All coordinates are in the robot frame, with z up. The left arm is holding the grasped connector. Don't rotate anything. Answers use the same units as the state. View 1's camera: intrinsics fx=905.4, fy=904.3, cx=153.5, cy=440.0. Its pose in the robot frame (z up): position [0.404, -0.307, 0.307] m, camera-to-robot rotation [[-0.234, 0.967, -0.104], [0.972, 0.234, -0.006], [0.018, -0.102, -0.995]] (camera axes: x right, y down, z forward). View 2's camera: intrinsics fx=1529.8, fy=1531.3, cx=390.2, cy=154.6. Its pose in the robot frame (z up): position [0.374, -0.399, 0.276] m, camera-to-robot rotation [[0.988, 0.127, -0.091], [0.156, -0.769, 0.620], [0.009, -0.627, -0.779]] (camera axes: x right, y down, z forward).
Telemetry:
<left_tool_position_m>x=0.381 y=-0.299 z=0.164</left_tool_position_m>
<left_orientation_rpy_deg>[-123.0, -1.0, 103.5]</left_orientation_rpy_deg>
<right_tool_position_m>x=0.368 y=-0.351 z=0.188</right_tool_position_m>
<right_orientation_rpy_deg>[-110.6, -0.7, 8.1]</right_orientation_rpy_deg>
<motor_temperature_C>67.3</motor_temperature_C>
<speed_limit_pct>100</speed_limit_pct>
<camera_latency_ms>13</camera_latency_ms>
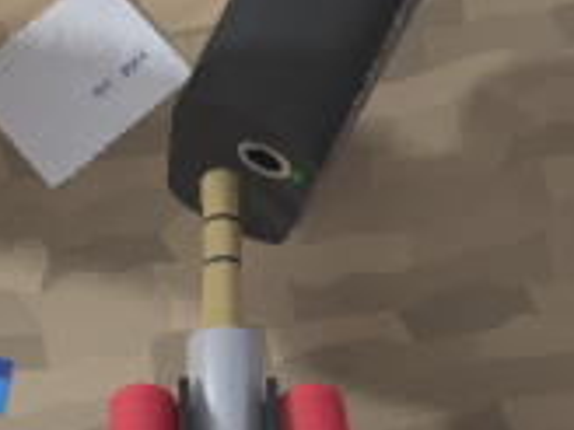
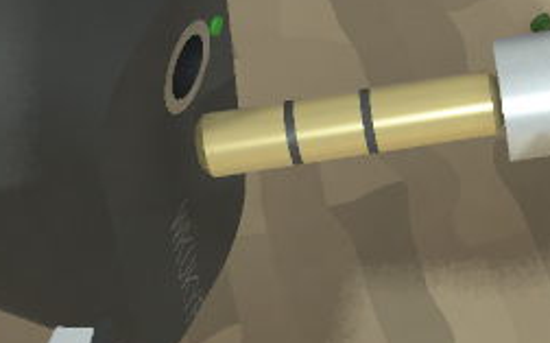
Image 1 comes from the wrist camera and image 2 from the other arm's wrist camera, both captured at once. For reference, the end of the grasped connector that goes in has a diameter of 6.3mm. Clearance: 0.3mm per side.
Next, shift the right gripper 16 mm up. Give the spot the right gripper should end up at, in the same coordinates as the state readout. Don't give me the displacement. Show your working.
Now at x=0.368 y=-0.351 z=0.188
Move by x=0.000 y=0.000 z=0.016
x: 0.368 + 0.000 = 0.368
y: -0.351 + 0.000 = -0.351
z: 0.188 + 0.016 = 0.204
Answer: x=0.368 y=-0.351 z=0.204
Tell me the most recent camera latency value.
13 ms
